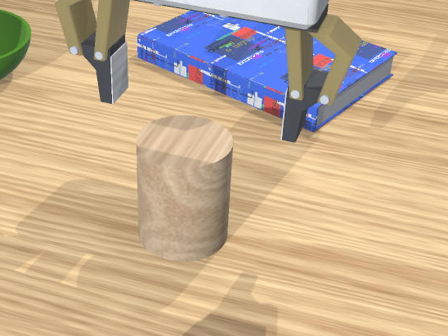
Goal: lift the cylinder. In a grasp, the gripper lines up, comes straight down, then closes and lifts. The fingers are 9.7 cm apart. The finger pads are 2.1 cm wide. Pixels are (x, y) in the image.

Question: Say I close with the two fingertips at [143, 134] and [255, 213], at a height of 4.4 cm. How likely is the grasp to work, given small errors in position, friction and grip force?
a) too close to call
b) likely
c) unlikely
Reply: b
